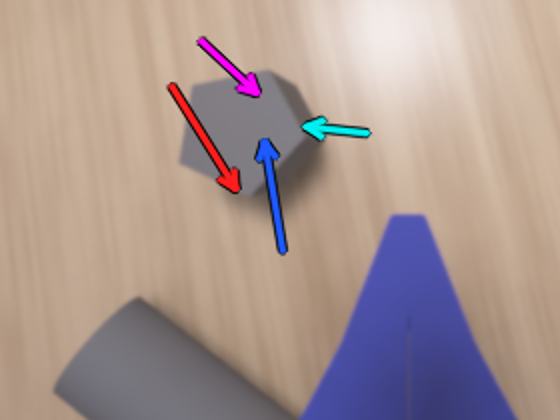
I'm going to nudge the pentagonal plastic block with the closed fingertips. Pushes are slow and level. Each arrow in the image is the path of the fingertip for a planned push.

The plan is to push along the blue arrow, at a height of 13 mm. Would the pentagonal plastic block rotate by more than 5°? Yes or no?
No

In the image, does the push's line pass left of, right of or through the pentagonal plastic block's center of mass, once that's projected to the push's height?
Through it

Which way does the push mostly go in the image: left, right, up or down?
up

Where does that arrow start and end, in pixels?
From (282, 250) to (264, 141)
